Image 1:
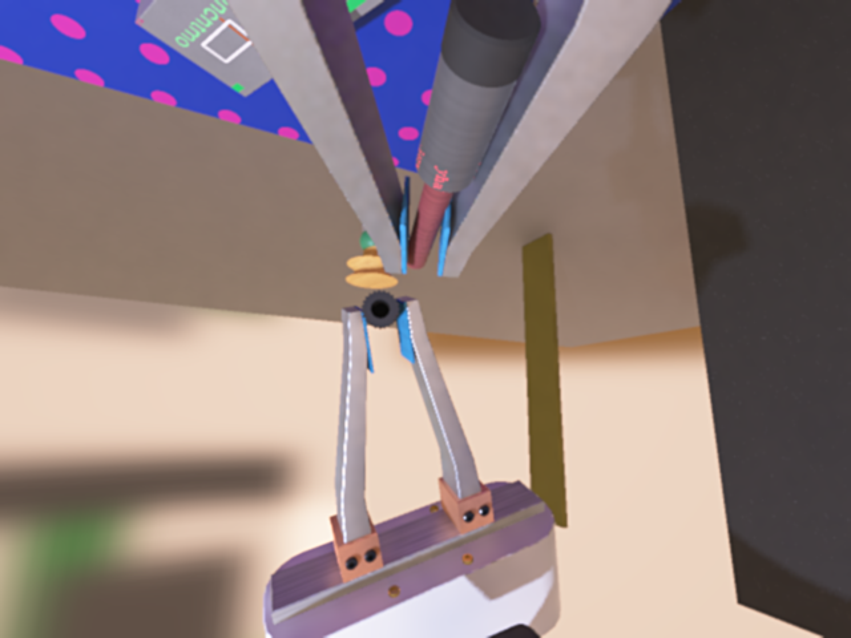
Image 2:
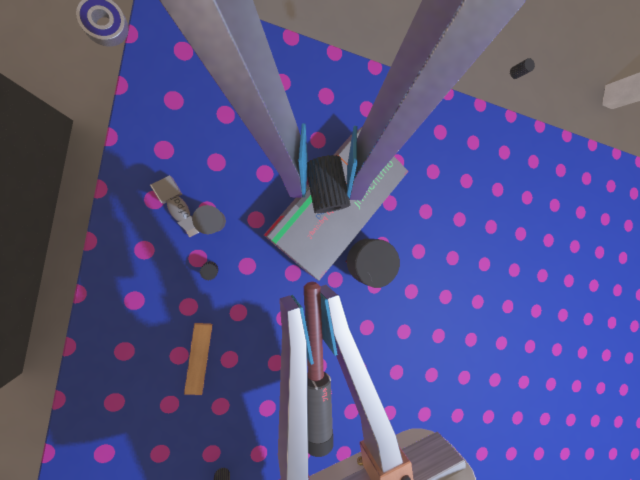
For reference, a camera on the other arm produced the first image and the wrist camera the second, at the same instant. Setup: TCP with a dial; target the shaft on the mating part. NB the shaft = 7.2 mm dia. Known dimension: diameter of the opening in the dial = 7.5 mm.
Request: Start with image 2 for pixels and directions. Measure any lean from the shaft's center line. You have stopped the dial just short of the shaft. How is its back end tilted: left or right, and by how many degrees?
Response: Left, 9°
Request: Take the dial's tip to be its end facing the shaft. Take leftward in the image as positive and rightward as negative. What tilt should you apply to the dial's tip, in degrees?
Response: 9°
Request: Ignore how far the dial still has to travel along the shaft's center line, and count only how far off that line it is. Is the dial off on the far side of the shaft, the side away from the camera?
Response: No
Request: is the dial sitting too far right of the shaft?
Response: yes
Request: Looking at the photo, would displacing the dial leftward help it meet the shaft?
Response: Yes
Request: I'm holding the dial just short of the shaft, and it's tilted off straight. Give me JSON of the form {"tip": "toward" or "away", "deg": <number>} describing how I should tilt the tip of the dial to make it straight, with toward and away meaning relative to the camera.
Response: {"tip": "away", "deg": 15}
